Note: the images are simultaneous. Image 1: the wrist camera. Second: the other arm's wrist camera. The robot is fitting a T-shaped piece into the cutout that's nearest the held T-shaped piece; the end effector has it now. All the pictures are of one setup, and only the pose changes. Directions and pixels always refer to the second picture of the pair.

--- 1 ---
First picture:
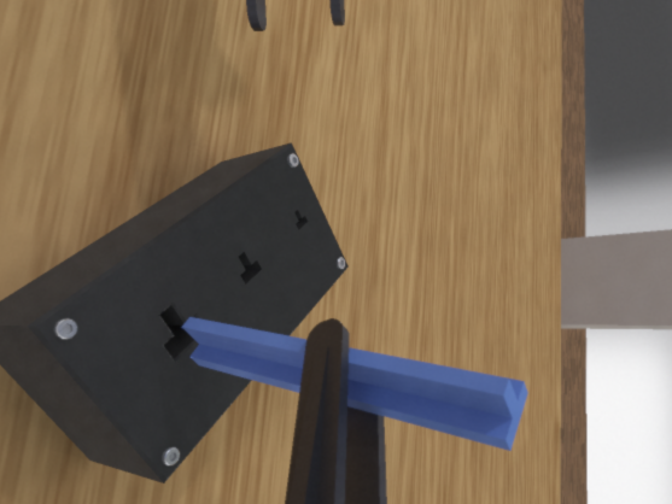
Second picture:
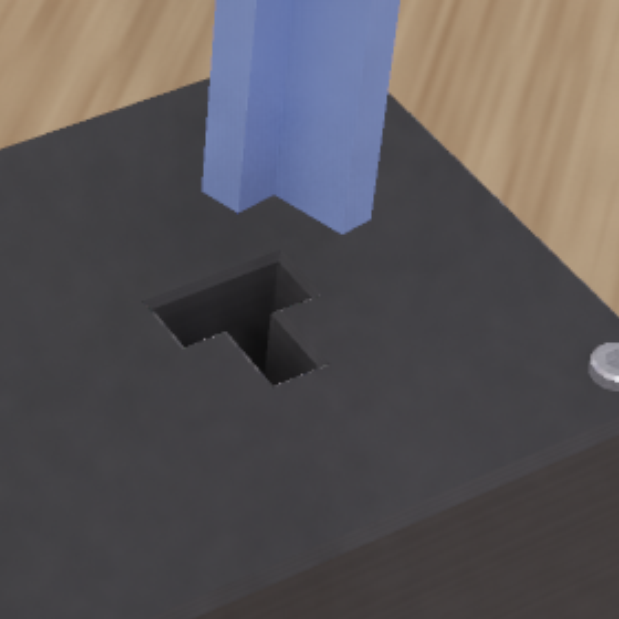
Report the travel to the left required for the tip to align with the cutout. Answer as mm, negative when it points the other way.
3

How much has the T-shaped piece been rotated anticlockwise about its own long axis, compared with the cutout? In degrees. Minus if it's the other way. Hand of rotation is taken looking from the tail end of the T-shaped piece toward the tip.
13

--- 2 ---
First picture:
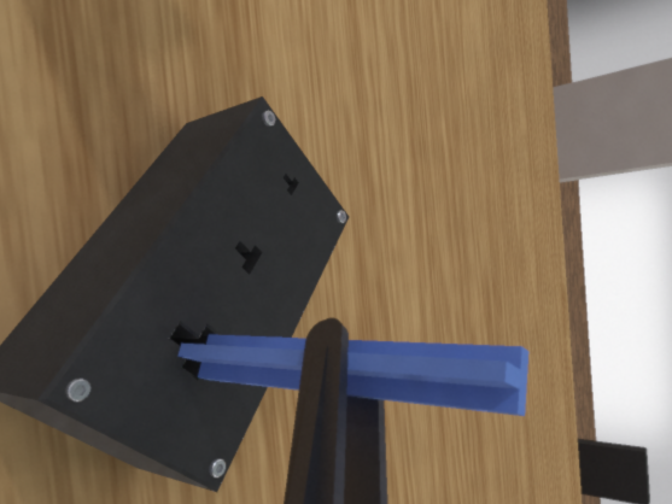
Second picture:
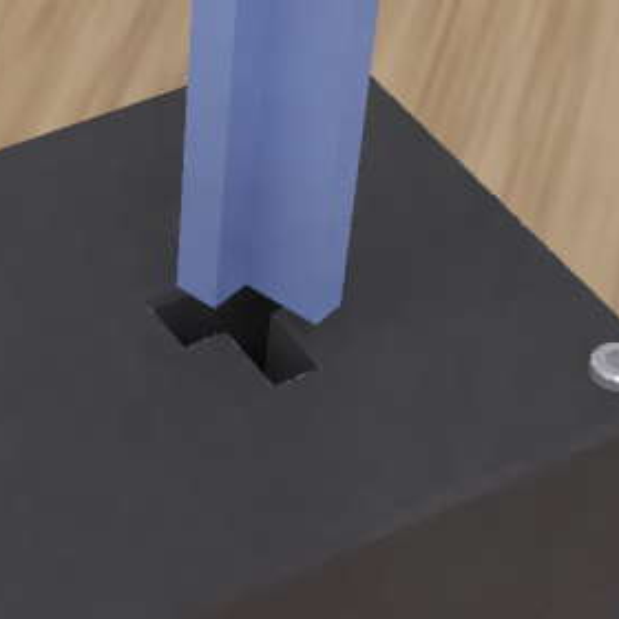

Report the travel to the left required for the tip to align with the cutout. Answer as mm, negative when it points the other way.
1

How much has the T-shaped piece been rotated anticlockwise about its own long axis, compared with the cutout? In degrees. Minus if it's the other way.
19

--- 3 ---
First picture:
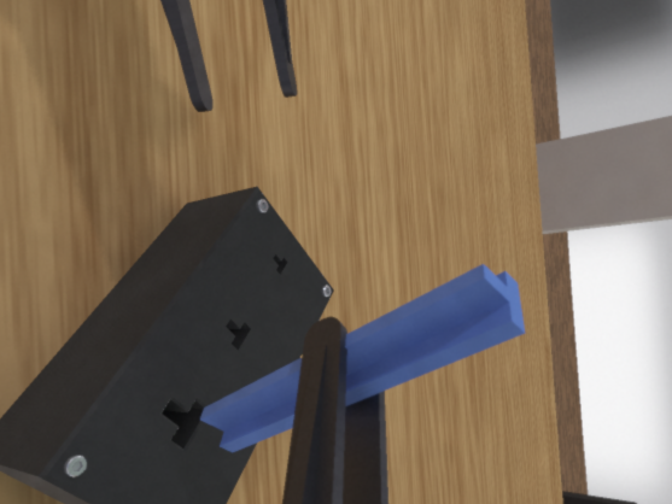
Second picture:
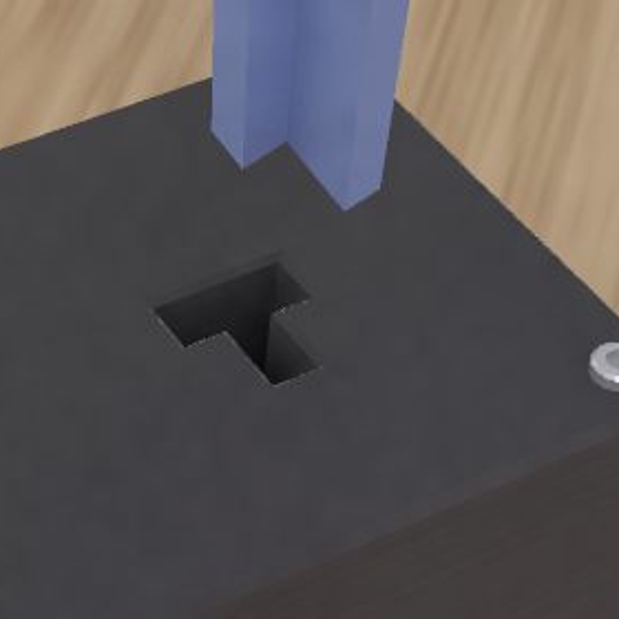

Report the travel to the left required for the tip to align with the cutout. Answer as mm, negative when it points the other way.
3

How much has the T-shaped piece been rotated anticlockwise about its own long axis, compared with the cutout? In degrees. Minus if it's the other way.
5

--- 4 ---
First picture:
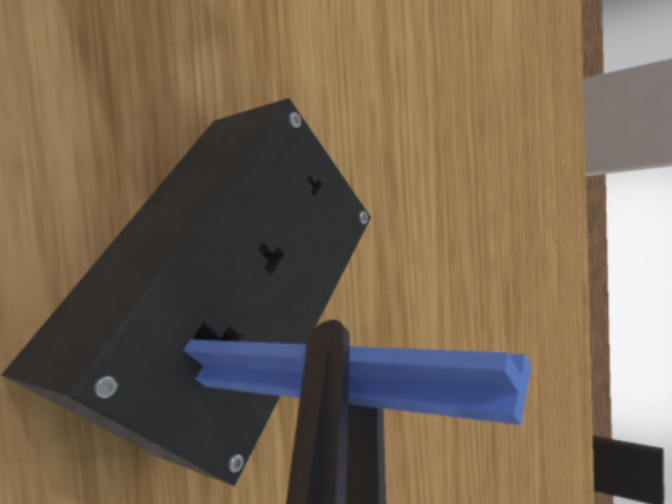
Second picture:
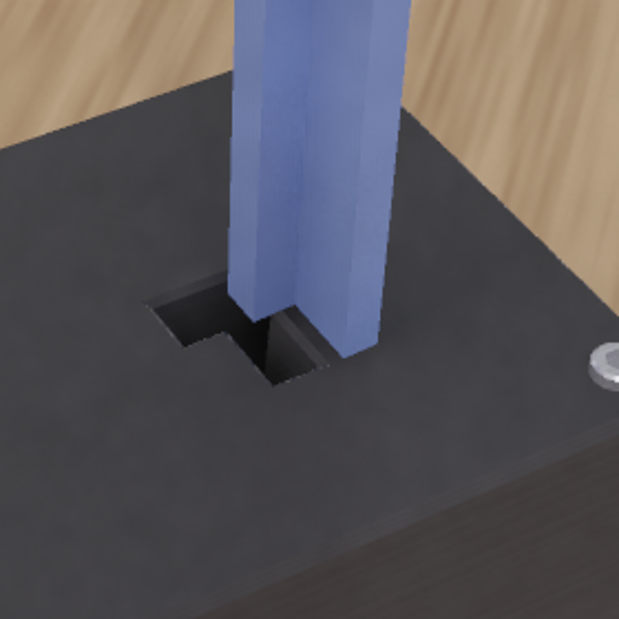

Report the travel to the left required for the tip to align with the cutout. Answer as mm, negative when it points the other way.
6

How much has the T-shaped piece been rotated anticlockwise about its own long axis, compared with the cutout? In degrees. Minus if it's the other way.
0

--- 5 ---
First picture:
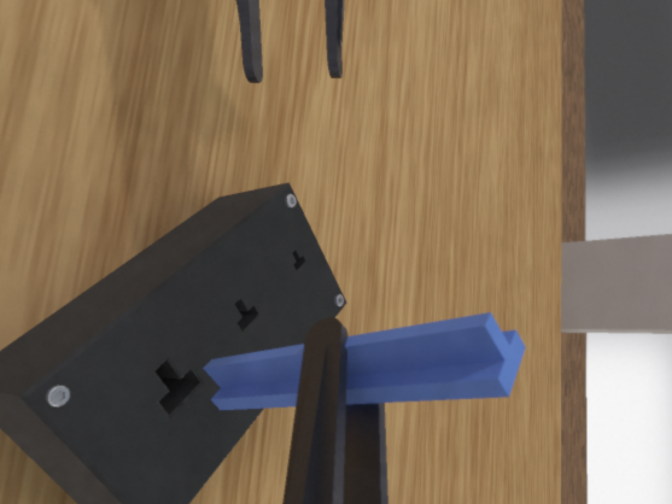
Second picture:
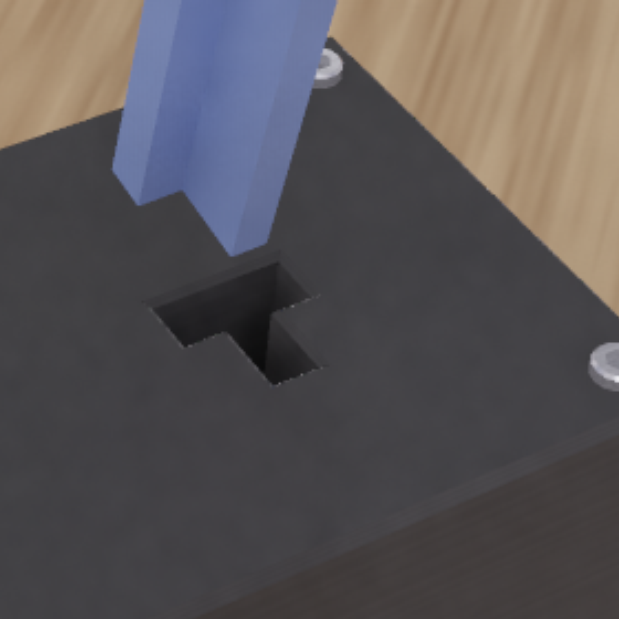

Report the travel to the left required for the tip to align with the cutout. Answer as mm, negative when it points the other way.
-5

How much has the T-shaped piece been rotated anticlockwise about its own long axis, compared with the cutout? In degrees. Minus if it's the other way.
1
